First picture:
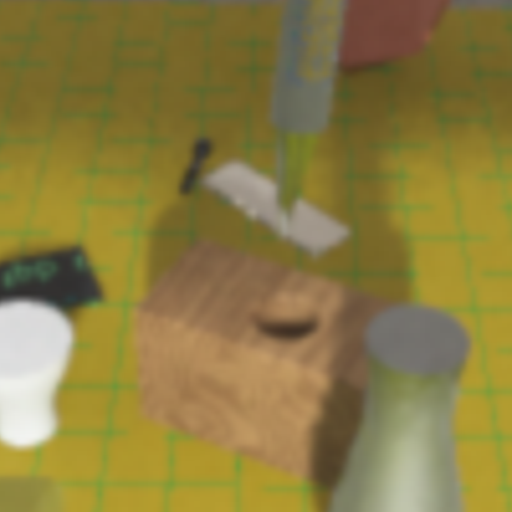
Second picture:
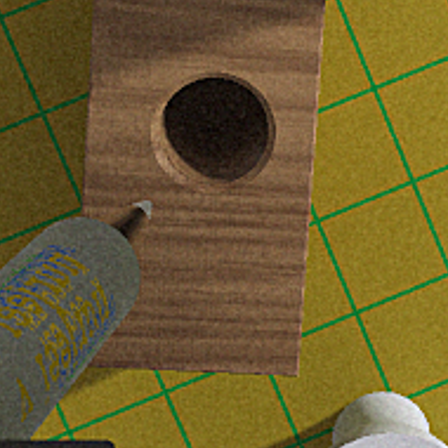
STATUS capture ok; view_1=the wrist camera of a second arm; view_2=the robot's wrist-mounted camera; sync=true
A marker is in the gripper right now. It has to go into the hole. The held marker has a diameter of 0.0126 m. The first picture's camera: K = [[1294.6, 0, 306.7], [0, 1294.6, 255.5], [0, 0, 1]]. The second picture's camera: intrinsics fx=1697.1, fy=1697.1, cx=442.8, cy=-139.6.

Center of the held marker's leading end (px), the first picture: [282, 236]
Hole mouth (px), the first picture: [287, 316]
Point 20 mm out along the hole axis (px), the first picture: [289, 249]
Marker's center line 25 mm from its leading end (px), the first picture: [295, 140]
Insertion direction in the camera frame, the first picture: [-0.03, 0.78, 0.63]
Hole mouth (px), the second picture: [213, 133]
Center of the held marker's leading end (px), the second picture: [147, 205]
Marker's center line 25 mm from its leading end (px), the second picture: [94, 262]
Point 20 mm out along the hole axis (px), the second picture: [204, 174]
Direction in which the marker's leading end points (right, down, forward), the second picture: [0.06, -0.05, 1.00]
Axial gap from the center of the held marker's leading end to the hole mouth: 0.0172 m
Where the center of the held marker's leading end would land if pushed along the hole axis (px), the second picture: [159, 167]
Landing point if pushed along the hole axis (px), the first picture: [280, 293]
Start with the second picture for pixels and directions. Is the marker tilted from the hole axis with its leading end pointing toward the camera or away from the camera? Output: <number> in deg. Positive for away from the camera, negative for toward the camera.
1
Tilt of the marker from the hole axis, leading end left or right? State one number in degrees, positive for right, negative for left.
8
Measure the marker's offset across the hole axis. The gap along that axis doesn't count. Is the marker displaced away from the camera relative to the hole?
Yes
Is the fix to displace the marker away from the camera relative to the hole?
No
